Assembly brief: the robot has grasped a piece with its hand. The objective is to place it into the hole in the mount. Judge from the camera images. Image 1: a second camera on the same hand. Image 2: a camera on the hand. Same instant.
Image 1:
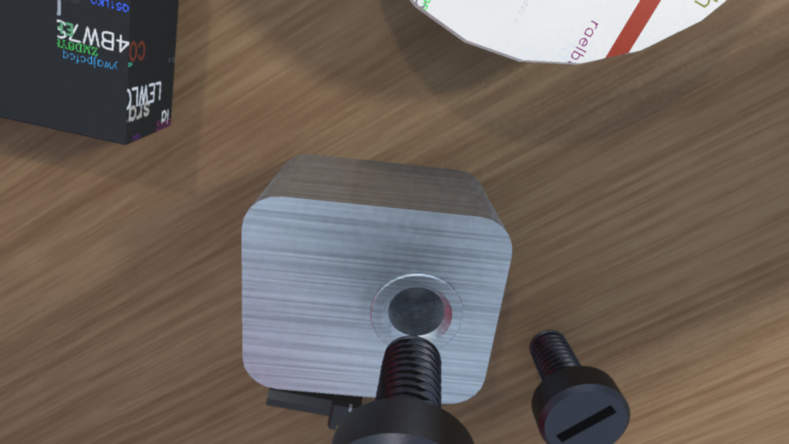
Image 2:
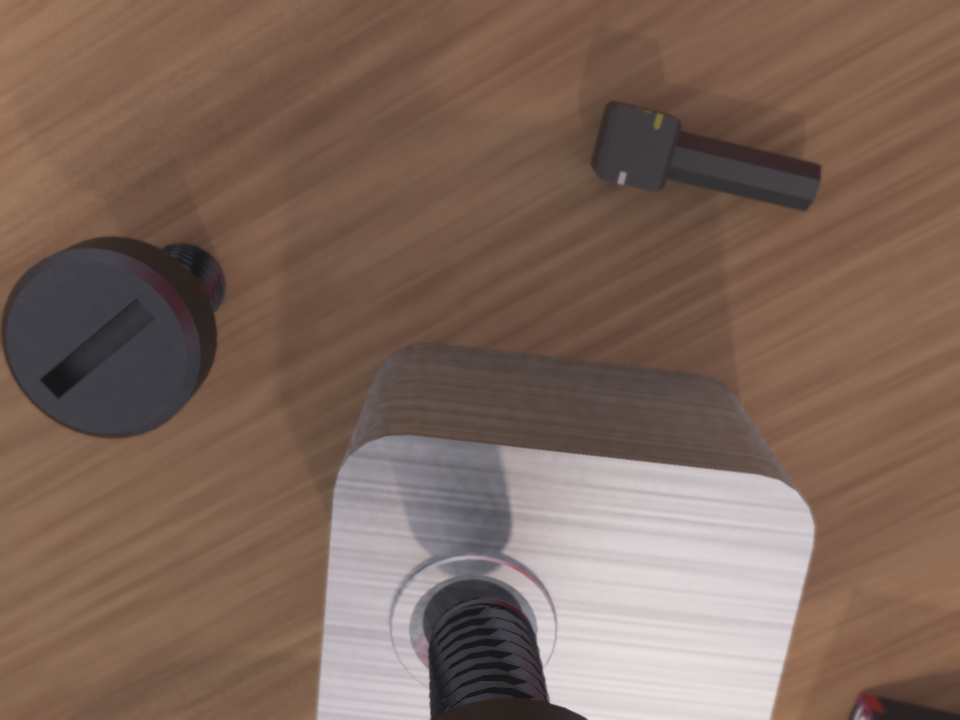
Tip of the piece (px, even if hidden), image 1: (412, 358)
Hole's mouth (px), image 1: (416, 315)
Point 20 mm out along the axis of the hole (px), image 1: (420, 359)
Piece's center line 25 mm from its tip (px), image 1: (405, 428)
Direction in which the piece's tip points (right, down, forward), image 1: [0.09, -0.37, 0.93]
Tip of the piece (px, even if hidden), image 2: (482, 641)
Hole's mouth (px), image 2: (473, 631)
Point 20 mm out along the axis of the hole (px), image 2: (469, 714)
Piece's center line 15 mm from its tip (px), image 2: (490, 708)
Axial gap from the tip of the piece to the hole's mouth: 11.5 mm
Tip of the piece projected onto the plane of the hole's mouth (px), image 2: (483, 598)
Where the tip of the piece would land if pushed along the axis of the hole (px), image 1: (410, 333)
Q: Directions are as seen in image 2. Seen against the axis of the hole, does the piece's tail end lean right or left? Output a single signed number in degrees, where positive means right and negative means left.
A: 5
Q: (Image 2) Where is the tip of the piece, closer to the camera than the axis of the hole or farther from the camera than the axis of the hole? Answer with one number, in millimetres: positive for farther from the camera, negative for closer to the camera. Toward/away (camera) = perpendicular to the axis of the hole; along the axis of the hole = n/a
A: -6.1
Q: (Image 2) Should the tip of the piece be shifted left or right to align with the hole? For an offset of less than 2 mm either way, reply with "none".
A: none
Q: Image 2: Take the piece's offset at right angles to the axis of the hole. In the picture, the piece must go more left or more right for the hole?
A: More left
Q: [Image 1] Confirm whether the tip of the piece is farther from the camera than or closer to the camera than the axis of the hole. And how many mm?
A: Farther, 6.0 mm
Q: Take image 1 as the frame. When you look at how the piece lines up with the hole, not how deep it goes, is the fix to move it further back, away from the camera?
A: No
